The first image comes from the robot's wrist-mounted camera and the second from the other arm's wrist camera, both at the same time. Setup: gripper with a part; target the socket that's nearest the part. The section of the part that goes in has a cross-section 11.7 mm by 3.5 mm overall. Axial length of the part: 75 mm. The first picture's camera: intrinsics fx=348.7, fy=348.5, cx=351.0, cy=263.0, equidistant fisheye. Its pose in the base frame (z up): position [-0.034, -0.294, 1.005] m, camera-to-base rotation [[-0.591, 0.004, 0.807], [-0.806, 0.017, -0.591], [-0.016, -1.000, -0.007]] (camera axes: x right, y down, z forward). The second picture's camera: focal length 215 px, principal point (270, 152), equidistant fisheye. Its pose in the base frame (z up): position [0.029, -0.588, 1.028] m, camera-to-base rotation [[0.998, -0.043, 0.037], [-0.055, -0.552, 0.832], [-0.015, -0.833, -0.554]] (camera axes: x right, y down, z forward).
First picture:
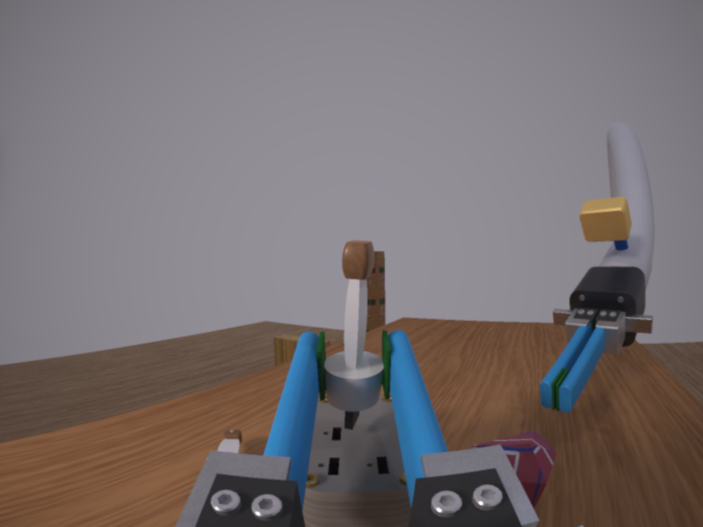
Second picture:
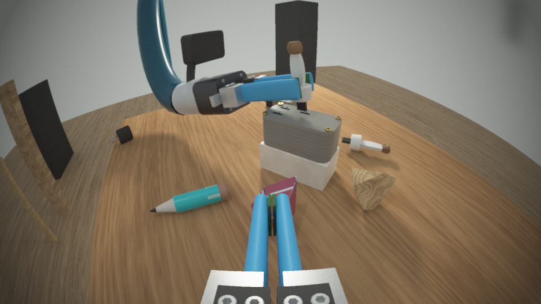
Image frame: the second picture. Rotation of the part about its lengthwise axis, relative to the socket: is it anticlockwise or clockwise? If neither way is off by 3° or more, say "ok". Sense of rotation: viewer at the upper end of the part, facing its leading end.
Clockwise

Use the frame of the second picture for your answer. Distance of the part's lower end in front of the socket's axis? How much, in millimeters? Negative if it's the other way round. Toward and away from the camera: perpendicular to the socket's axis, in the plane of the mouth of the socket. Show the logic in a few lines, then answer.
The second picture: leading end at (302, 110), socket at (304, 113)
The first picture: leading end at (352, 422), socket at (336, 433)
Let g be the gap along the axis, d the offset away from the second picture's camera, and s the offset to the right in the second picture
s ≈ -3.1 mm
In the second picture it looks 3.2 mm out along the axis: 0.92 g + 0.39 d = 3.2
In the first picture it looks 6.5 mm across the axis (right is positive): -0.93 d - 0.36 s = 6.5
Solving: g = 5.9 mm, d = -5.8 mm
Final answer: +5.8

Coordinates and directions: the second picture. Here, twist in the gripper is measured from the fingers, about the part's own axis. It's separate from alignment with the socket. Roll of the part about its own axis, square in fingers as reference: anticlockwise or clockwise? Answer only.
Clockwise

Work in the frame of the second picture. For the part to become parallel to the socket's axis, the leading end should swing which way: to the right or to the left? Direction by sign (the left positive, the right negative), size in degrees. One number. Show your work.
Leading end at (302, 110)
50 mm back along its center line: (297, 65)
If it were straight, that would be at (304, 65)
The difference has a component of 7.2 px to the left
At about 0.99 px/mm, that's 7.2 / 0.99 = 7.3 mm
Its upper end leans asin(7.3 / 50) = 8° that way, so its leading end points to the right
Final answer: +8
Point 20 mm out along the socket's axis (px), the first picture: (335, 391)
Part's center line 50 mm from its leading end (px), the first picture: (356, 308)
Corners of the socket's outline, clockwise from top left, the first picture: (333, 427), (341, 427), (340, 440), (331, 440)
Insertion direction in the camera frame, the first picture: [0.02, 1.00, 0.01]
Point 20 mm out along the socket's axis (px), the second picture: (305, 96)
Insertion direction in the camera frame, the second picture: [0.02, 0.83, 0.55]
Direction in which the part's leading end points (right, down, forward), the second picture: [0.16, 0.84, 0.52]
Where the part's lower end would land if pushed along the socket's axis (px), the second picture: (301, 115)
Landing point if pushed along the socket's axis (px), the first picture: (352, 434)
